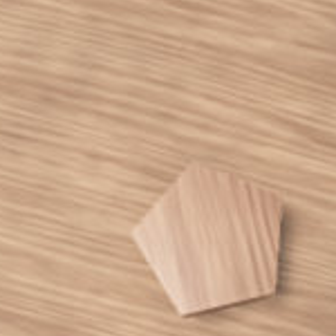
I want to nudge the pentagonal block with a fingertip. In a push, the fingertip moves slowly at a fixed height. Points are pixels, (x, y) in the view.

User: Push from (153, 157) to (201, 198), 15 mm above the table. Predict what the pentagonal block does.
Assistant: It slides, and turns clockwise by about 20° (seen from above).
